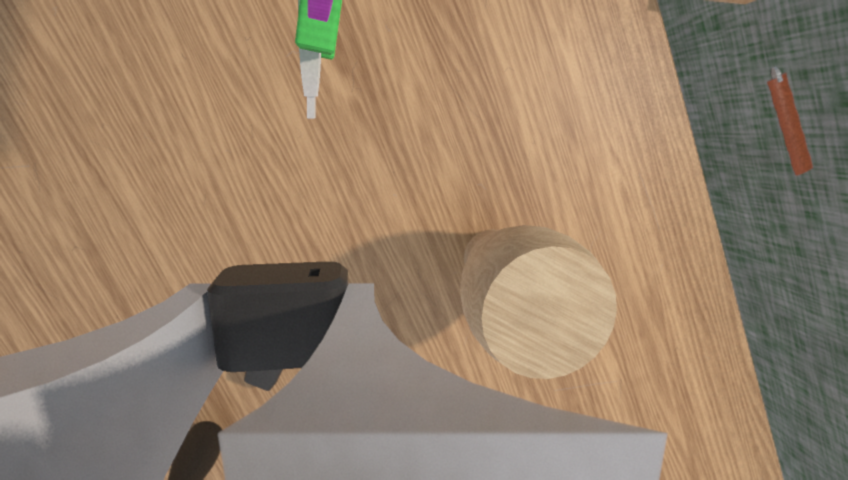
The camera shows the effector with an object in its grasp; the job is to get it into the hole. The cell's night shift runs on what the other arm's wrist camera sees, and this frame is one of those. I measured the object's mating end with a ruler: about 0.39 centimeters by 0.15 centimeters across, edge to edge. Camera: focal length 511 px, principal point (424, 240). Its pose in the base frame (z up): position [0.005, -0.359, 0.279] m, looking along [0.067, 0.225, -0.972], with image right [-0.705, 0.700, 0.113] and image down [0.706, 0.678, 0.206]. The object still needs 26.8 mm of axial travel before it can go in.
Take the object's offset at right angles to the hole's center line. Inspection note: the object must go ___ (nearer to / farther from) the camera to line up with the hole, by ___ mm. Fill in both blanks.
Nearer to, 24.0 mm
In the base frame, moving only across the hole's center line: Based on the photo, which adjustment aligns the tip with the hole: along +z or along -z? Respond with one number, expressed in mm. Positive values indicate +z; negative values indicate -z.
24.0
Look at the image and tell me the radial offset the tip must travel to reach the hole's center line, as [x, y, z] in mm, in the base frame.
[0.4, 2.0, 24.0]
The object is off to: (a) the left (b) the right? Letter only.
b
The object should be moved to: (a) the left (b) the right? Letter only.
a
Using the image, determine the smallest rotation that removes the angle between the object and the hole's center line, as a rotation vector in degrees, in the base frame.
[1, 0, 3]
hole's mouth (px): (314, 272)
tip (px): (311, 118)
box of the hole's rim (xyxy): [308, 268, 320, 276]
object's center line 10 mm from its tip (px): (310, 69)
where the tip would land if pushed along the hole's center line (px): (319, 237)
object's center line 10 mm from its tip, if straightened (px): (308, 69)
